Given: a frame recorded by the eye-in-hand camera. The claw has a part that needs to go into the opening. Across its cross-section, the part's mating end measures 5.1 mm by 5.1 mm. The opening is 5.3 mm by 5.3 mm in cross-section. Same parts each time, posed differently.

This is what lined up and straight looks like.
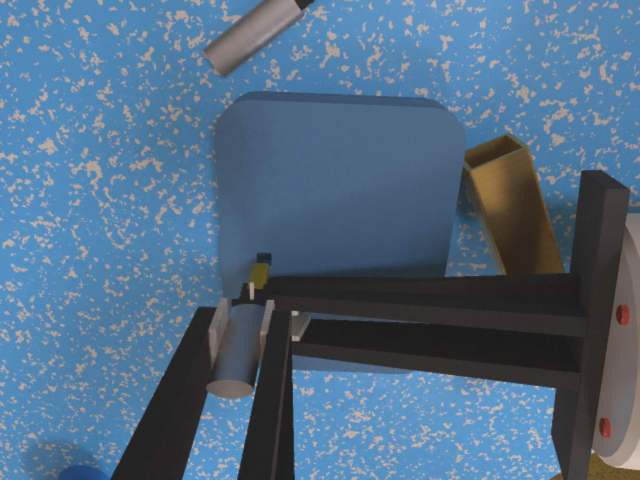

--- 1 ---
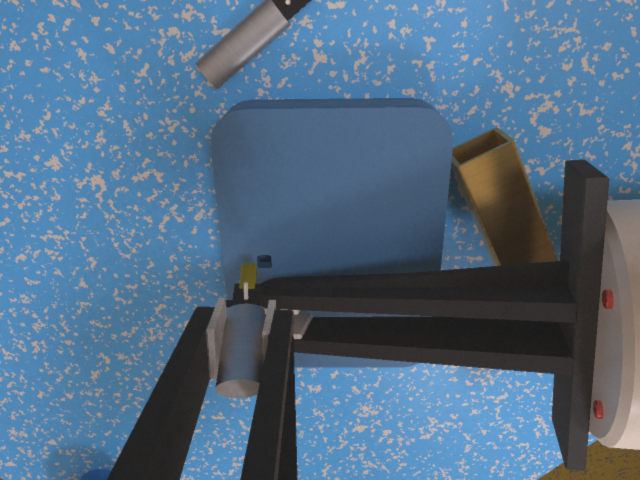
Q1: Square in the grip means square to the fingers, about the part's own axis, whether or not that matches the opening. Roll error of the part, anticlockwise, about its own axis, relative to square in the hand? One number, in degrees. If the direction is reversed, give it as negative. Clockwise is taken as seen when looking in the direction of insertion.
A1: 0
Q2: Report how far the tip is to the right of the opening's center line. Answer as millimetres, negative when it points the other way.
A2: -4.4
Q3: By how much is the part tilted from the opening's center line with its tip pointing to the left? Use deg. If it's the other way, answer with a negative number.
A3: 6
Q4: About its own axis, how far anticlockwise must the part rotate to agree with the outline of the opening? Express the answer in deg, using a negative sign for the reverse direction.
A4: 3
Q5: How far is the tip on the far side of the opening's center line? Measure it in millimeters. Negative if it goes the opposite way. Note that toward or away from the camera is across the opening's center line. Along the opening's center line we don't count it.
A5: -2.6
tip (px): x=249, y=269

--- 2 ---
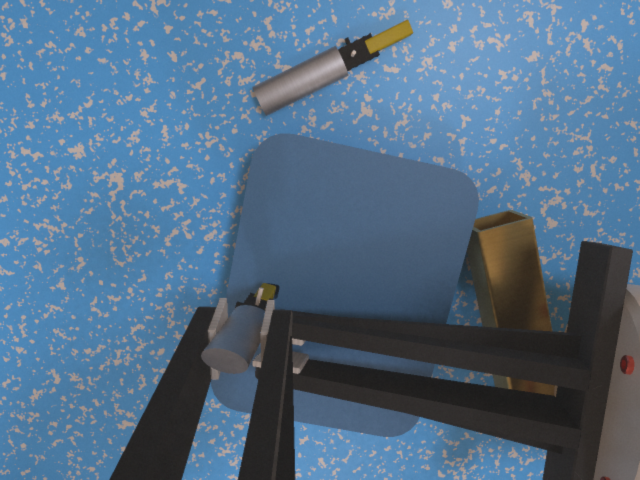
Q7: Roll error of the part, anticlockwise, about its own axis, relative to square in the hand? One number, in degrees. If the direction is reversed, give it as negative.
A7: -13
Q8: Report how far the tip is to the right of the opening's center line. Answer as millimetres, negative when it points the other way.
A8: -1.2
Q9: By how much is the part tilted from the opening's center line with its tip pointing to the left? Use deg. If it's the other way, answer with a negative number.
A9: -6
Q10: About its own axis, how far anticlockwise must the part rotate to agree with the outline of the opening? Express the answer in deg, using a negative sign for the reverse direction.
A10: 3
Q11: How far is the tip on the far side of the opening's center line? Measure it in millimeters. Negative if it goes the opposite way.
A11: -1.2
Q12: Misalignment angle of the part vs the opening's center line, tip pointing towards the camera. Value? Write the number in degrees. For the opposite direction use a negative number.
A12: 0
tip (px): x=267, y=290

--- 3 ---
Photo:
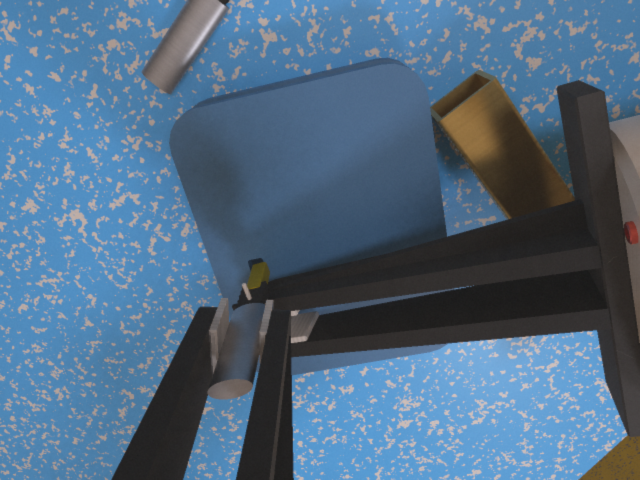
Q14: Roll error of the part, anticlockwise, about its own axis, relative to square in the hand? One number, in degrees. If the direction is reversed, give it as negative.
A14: 19
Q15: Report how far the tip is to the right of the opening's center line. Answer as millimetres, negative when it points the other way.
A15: 1.8
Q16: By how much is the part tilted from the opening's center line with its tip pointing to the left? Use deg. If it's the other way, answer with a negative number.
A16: 0
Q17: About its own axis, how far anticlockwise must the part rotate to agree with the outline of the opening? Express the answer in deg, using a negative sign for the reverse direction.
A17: -4
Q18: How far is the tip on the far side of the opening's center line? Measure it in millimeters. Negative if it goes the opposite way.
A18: 0.2
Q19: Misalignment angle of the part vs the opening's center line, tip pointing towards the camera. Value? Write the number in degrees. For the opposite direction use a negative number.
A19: 0
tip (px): x=261, y=269

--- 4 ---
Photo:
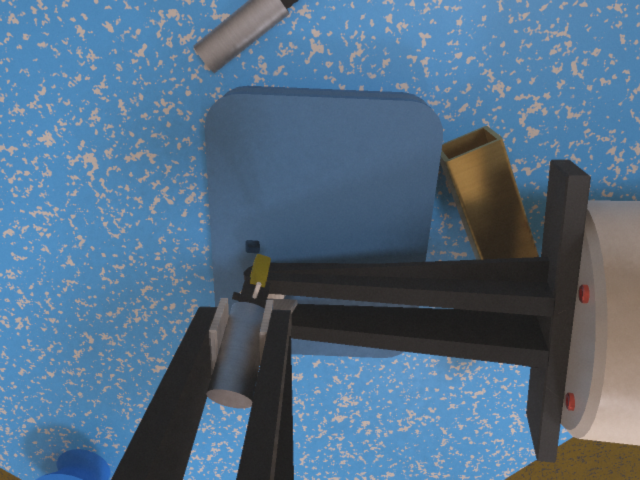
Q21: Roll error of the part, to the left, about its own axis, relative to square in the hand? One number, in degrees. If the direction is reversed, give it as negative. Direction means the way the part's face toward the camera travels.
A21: -17
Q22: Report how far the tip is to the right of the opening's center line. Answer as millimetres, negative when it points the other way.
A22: 4.7
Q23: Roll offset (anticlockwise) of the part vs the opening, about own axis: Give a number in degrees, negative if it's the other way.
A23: -17
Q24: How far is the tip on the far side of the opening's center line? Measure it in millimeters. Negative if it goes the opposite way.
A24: -4.5
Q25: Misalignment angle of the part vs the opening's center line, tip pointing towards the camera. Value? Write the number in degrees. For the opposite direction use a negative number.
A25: 6
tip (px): x=262, y=261

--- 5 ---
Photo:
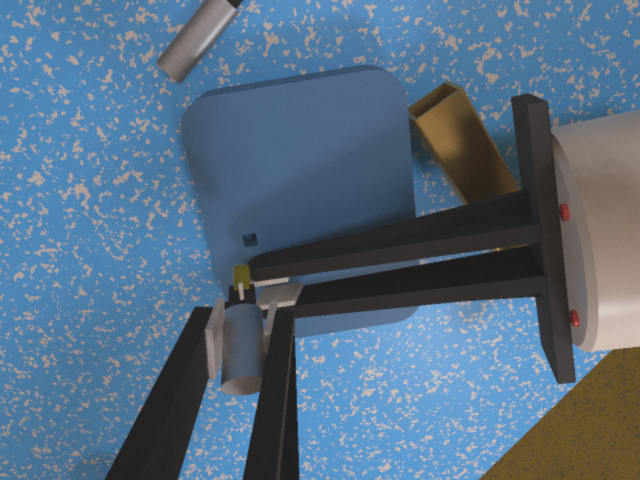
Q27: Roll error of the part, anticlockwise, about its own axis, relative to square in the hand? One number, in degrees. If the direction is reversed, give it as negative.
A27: 4
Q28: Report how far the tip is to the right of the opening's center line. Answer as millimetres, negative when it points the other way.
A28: -1.1
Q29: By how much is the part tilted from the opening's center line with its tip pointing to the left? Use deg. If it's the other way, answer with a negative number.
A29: 5
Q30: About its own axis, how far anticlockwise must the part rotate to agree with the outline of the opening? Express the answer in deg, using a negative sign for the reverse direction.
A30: 7
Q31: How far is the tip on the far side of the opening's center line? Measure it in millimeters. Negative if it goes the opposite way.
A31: 0.6
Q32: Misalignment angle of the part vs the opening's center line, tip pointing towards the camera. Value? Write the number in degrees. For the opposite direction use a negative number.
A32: -2
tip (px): x=241, y=271

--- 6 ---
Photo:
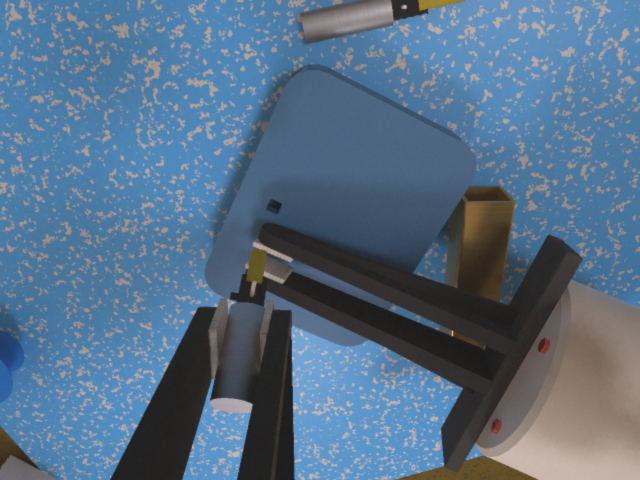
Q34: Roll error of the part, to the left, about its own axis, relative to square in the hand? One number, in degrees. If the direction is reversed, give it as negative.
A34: -11
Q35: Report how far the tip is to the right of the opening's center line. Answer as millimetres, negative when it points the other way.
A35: -0.6
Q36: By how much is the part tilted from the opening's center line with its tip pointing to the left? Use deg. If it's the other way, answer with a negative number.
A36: 4
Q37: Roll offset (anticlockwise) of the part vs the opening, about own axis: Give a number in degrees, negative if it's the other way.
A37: 13
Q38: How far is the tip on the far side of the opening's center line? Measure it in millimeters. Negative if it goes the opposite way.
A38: 3.3
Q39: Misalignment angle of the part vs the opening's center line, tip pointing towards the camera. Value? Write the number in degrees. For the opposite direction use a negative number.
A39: 10
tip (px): x=258, y=254
